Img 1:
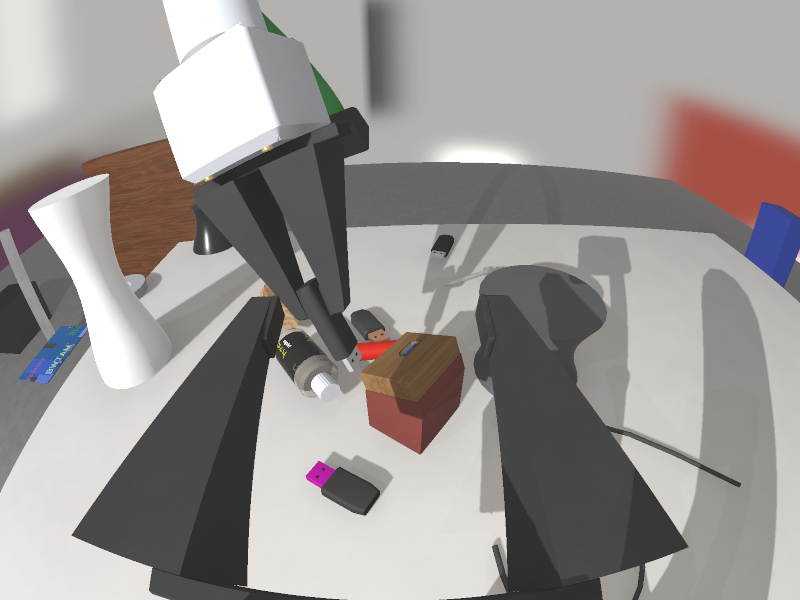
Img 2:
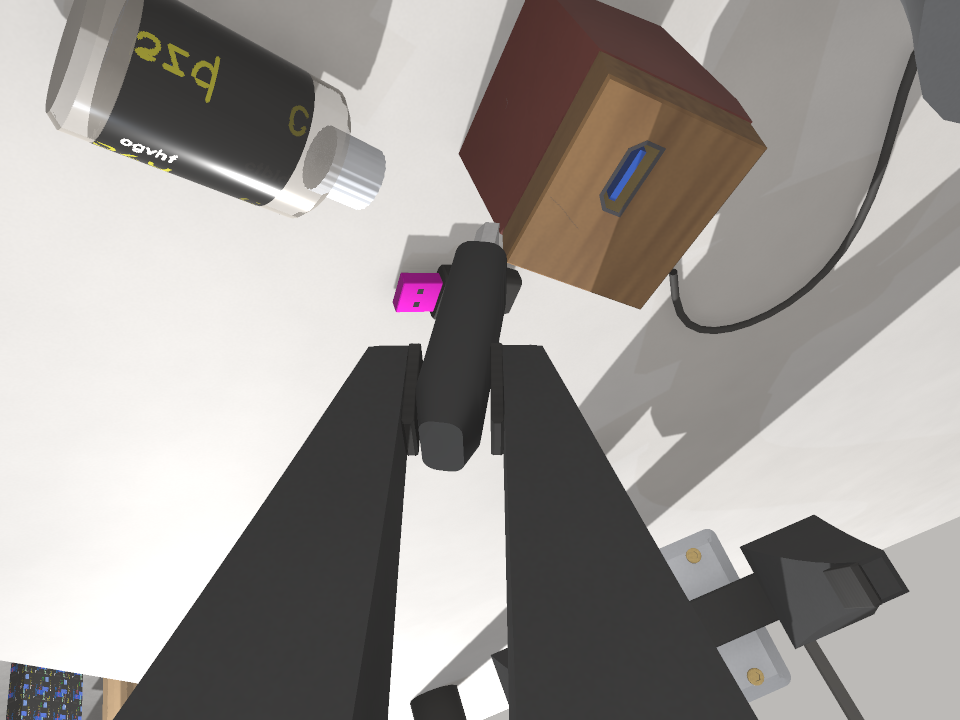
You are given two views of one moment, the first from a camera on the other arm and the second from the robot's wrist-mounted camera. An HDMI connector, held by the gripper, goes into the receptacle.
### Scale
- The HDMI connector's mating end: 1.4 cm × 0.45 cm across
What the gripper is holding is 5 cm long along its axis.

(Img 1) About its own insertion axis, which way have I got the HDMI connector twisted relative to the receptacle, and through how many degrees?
Counterclockwise, through 24 degrees.
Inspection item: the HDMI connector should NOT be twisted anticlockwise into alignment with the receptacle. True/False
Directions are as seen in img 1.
True
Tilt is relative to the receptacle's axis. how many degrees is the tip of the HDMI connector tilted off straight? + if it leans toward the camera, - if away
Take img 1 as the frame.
+4°
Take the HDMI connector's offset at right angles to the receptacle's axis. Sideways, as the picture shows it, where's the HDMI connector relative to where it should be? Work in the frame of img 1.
Too far left
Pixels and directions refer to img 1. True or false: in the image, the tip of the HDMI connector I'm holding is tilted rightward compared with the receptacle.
True
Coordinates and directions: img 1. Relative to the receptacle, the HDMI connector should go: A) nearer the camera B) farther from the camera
B
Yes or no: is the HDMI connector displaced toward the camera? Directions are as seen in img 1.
Yes
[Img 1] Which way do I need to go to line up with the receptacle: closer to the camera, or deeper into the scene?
Deeper into the scene.
